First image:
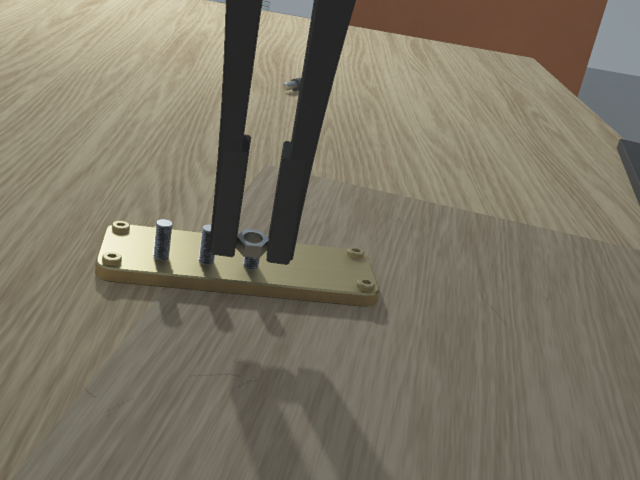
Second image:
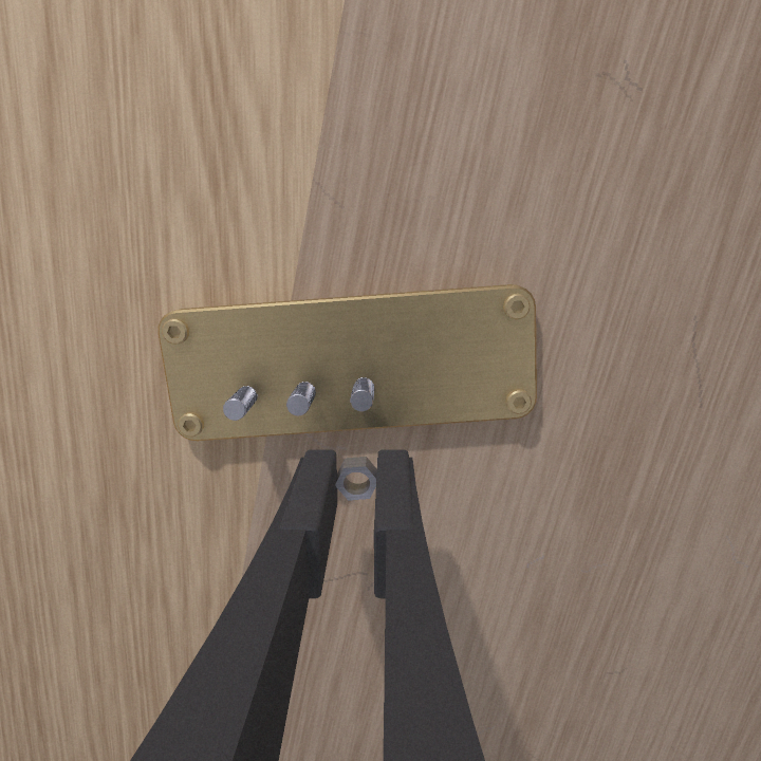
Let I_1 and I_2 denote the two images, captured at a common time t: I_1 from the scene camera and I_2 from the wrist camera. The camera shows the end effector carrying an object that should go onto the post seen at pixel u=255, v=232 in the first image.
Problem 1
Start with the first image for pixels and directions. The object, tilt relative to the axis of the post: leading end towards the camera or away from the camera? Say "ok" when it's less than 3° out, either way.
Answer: away
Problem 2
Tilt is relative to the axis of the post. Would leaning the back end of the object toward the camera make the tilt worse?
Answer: Yes
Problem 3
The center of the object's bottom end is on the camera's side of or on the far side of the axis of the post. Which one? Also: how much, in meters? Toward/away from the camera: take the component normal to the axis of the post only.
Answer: 0.019 m to the camera's side
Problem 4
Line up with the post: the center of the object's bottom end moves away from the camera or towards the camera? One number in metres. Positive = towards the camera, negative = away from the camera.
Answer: -0.019
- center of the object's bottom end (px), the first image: x=251, y=249
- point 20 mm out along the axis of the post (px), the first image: x=263, y=182
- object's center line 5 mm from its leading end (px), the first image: x=253, y=237
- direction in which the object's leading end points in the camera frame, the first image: [-0.18, 0.82, 0.55]
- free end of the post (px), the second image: x=361, y=401
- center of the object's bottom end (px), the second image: x=357, y=472
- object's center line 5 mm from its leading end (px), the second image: x=356, y=483
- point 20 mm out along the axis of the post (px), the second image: x=357, y=425
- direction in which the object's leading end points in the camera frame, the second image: [-0.01, -0.39, 0.92]
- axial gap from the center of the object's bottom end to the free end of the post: 0.002 m
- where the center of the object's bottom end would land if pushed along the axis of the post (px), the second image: x=358, y=469
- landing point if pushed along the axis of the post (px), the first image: x=250, y=255
